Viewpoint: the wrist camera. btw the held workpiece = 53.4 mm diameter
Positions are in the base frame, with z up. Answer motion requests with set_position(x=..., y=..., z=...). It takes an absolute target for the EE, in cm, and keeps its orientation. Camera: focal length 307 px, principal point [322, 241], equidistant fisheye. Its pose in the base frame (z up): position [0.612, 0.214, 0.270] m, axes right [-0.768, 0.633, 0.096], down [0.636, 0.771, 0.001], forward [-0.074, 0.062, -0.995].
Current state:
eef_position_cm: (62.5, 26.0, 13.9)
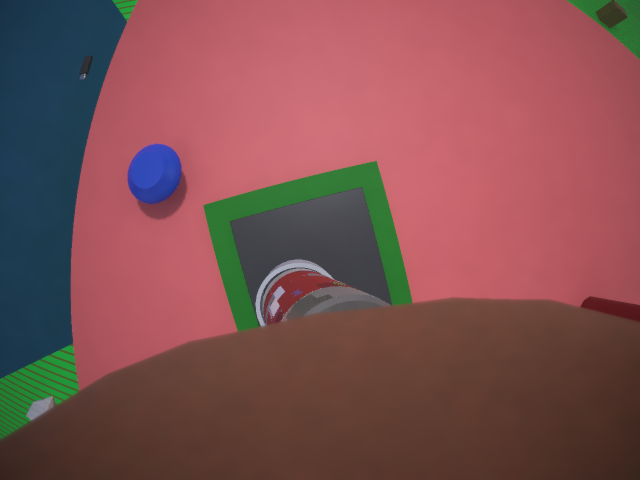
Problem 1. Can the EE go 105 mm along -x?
set_position(x=52.0, y=26.0, z=13.9)

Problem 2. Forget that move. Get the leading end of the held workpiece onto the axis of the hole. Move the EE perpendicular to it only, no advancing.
set_position(x=62.6, y=26.2, z=13.9)
